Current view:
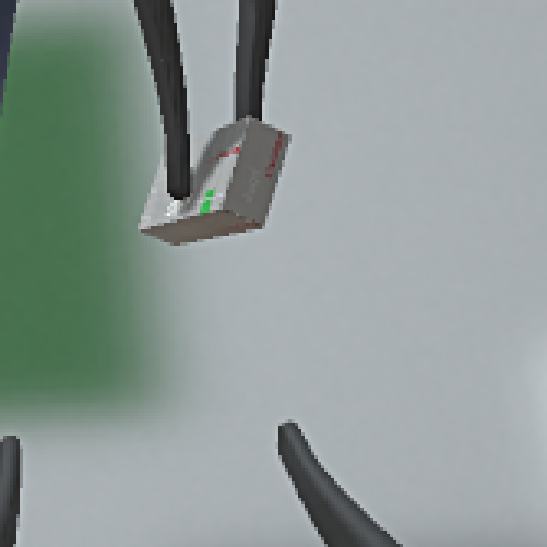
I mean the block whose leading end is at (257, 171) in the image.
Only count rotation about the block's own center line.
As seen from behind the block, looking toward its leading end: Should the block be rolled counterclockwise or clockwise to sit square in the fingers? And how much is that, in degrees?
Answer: clockwise, 19.9°
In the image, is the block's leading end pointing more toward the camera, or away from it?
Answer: toward
